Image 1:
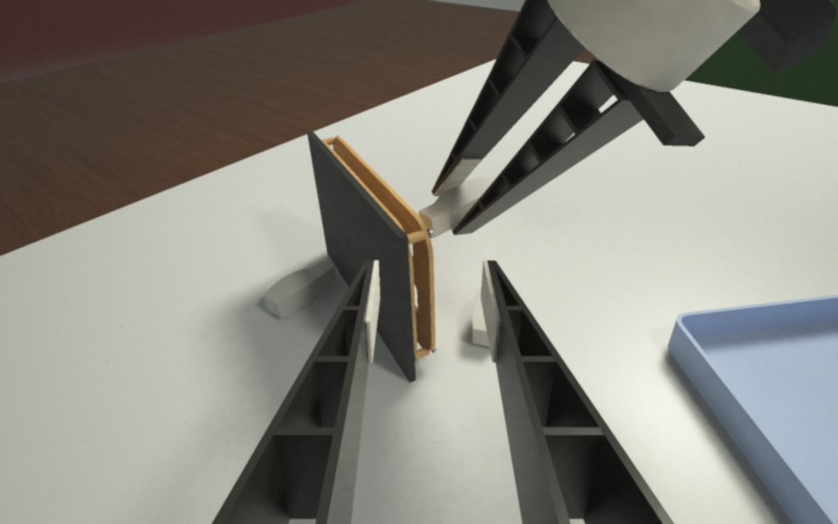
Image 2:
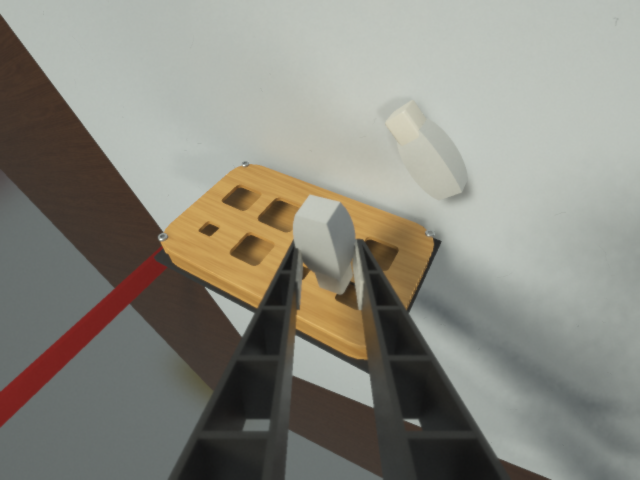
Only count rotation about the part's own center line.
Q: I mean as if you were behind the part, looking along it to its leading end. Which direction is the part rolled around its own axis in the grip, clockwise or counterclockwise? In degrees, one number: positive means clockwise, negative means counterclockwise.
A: 28
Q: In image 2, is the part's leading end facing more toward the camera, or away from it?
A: Away
